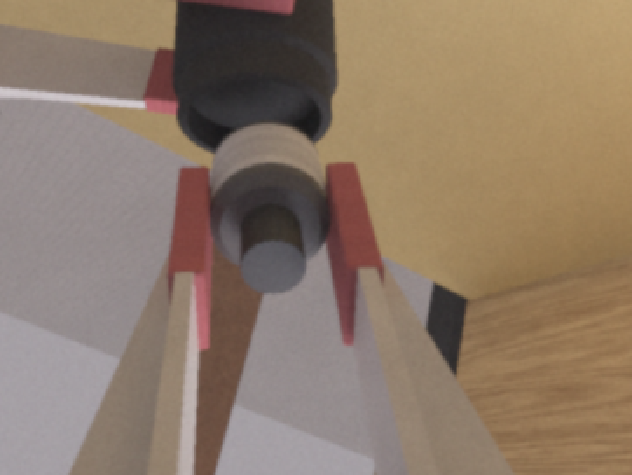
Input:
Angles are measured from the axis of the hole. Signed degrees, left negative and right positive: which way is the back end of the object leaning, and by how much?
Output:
+2°

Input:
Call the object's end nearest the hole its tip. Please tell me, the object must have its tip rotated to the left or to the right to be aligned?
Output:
To the right.

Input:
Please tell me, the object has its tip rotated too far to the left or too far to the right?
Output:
Too far to the left.

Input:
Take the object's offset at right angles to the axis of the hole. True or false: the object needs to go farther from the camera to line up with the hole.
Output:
False

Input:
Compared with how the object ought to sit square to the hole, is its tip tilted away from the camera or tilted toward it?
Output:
Away from the camera

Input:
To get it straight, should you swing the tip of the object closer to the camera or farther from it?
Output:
closer

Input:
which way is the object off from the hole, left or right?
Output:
right
